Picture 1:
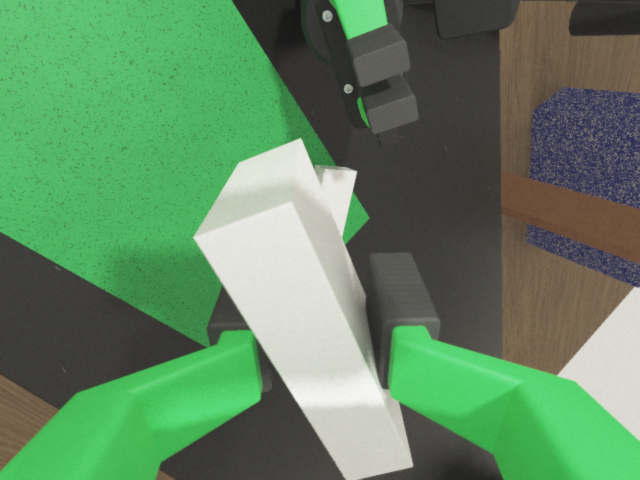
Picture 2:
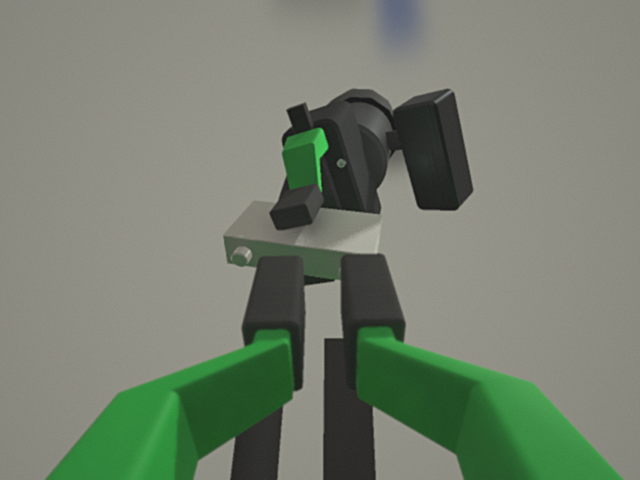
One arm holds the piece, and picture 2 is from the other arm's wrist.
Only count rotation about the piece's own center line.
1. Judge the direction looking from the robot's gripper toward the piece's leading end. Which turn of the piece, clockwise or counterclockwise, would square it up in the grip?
Clockwise

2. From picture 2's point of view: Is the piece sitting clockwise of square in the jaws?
Yes

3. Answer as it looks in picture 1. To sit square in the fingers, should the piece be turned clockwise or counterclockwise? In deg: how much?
Clockwise, 20°
